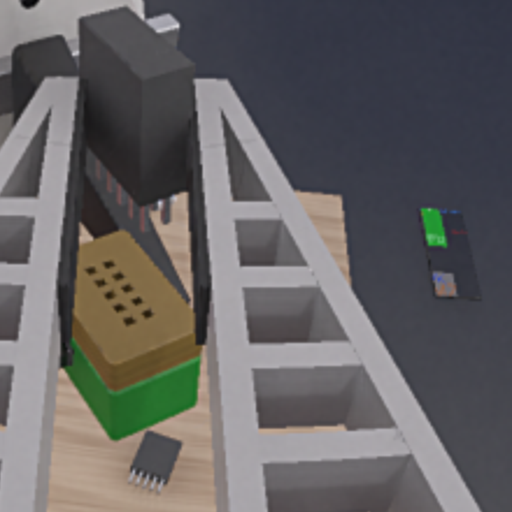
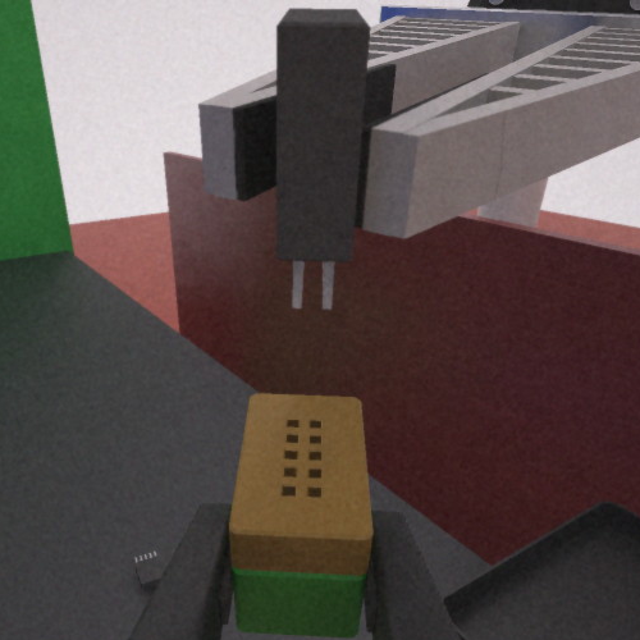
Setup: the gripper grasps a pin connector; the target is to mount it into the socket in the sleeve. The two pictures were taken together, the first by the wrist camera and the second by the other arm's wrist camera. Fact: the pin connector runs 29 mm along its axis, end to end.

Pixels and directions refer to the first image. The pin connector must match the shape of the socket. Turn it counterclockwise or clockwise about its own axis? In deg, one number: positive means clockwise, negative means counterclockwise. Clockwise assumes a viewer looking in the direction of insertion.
0

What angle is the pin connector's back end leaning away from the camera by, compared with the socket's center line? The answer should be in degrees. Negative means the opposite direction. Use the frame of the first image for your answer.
0

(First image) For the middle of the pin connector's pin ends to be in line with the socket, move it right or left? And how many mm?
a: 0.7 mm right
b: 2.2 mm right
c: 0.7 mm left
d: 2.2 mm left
d

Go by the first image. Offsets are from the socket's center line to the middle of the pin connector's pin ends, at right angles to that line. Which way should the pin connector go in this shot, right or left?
It should go left.

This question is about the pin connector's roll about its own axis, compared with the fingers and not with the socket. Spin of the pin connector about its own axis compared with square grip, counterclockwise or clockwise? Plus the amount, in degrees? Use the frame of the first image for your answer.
30 degrees counterclockwise

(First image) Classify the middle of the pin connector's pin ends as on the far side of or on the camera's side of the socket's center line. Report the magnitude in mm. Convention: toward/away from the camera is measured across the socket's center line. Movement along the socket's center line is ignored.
4.8 mm to the camera's side
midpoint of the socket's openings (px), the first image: [118, 291]
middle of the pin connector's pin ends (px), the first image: [132, 199]
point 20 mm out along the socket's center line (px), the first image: [118, 206]
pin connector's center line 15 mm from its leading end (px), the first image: [133, 120]
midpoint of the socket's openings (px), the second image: [303, 454]
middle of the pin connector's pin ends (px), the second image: [312, 279]
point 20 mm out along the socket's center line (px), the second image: [307, 337]
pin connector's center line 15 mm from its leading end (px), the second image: [317, 158]
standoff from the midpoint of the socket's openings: 25.5 mm
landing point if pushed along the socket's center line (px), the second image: [306, 430]
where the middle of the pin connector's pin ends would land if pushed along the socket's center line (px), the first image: [131, 311]

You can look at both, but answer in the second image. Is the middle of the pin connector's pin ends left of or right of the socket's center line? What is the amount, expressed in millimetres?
0.4 mm right

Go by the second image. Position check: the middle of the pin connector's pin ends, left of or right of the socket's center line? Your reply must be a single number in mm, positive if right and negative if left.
0.4
